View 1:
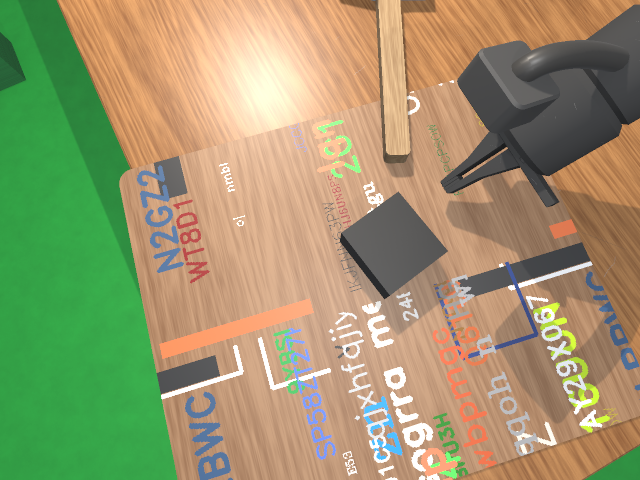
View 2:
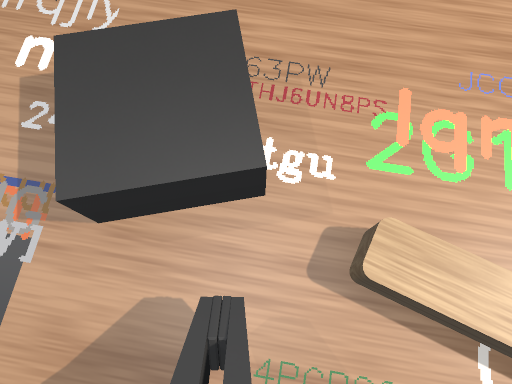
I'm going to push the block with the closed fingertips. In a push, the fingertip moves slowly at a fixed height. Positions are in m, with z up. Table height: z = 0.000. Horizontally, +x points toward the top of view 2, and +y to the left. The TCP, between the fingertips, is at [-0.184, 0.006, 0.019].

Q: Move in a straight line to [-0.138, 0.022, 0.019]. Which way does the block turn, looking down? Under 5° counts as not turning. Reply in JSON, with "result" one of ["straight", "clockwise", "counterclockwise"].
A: {"result": "straight"}
